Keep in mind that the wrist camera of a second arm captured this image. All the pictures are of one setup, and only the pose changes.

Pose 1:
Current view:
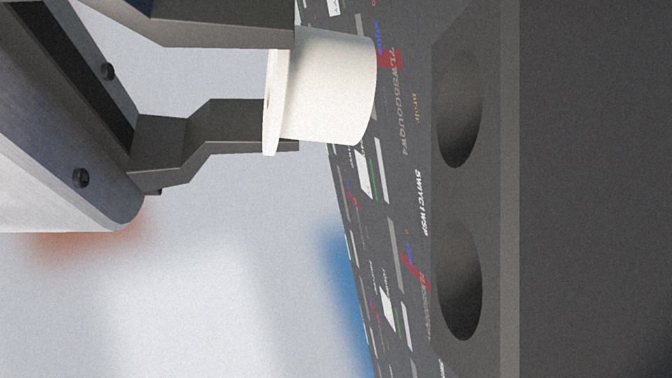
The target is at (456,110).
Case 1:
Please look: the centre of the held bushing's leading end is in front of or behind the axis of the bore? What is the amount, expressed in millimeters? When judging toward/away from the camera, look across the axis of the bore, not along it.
2.7 mm behind

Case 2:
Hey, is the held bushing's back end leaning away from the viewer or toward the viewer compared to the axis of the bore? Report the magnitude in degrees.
7° toward

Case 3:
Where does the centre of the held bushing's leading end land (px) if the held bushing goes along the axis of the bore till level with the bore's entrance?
(453,95)

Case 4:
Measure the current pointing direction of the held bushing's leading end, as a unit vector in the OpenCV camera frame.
[0.97, 0.07, 0.23]

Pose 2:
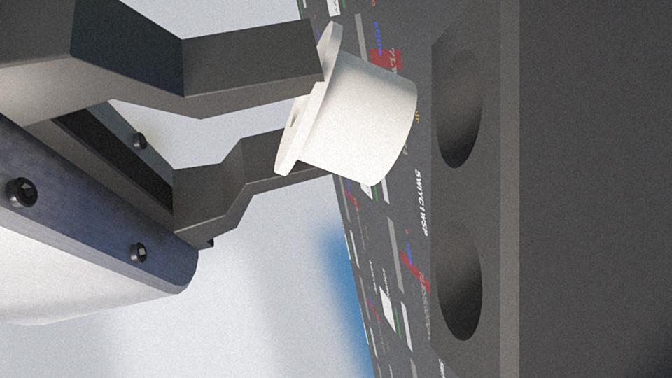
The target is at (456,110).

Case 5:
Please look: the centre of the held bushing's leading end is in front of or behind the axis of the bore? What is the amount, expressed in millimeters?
3.7 mm in front

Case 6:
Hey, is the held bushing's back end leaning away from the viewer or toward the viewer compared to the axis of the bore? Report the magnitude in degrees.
5° toward

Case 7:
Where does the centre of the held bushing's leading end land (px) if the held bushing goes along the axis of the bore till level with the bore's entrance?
(460,135)

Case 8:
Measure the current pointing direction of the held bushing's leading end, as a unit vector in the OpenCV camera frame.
[0.92, 0.33, 0.23]

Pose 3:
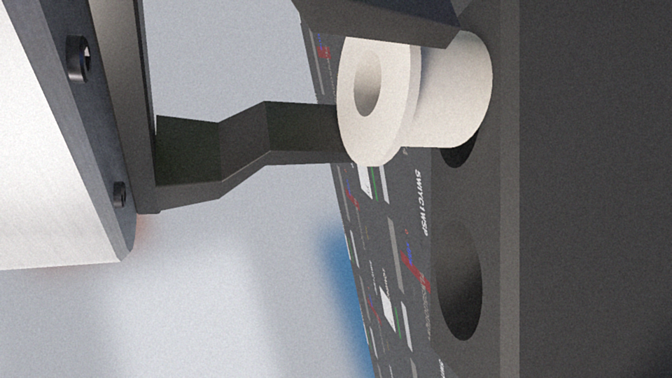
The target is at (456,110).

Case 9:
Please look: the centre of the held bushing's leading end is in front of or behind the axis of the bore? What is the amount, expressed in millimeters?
5.0 mm in front

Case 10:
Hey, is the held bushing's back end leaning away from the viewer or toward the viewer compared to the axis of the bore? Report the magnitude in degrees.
15° toward

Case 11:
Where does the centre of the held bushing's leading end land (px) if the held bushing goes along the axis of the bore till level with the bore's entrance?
(467,91)

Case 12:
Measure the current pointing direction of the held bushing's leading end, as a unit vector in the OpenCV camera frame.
[0.94, -0.02, 0.35]

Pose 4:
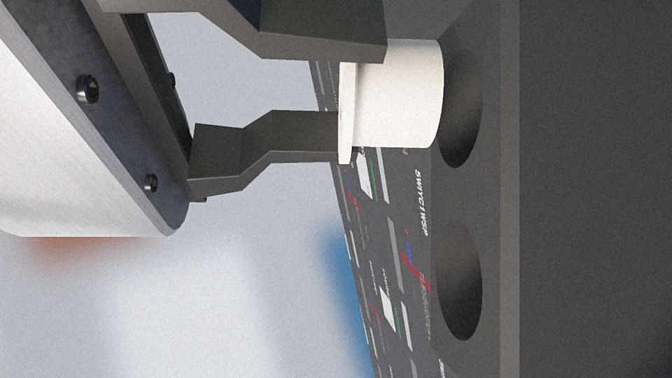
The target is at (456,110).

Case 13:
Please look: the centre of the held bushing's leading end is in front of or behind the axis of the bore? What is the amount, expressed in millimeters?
2.2 mm behind

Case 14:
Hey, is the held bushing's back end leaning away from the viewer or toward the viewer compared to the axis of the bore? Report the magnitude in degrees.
4° away

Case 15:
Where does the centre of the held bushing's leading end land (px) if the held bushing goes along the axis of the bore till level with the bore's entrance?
(454,96)

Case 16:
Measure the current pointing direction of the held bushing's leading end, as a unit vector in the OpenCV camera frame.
[1.00, 0.02, 0.02]

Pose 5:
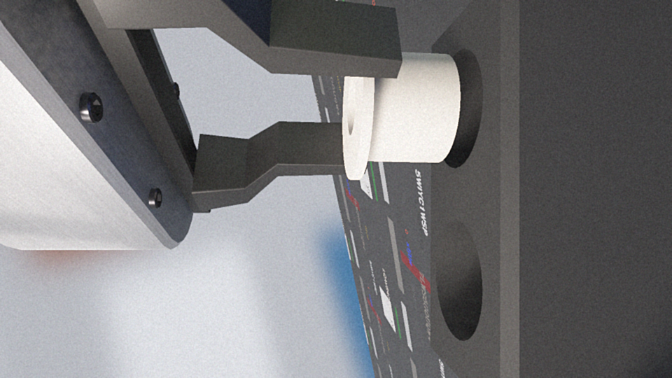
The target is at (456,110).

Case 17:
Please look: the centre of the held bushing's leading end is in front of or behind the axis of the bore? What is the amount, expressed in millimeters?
0.0 mm

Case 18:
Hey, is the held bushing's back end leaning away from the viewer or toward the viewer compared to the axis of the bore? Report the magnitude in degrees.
0°

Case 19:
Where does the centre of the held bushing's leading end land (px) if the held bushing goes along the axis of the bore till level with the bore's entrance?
(456,110)

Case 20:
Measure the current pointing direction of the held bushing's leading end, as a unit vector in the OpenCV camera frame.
[1.00, 0.01, 0.09]

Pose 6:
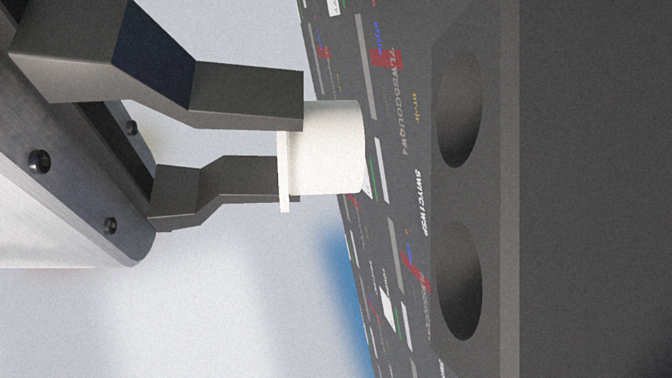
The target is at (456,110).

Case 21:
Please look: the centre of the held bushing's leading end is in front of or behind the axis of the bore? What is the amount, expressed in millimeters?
14.3 mm behind

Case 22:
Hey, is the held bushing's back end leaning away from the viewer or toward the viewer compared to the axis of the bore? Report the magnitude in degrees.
2° toward

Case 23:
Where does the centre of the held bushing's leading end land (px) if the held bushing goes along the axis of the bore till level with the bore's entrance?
(433,148)

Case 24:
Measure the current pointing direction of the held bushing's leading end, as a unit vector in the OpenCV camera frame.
[0.99, -0.04, 0.11]

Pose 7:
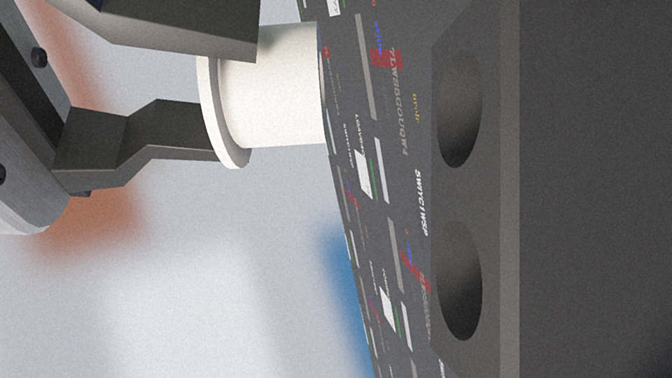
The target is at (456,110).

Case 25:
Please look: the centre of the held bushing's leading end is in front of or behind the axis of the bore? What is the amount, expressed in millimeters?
5.7 mm in front

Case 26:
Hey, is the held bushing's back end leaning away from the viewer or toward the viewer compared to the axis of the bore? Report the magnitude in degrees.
7° away

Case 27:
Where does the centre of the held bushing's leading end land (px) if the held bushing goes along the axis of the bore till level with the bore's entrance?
(468,89)

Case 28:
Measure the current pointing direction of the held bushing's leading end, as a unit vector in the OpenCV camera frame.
[1.00, -0.06, -0.05]
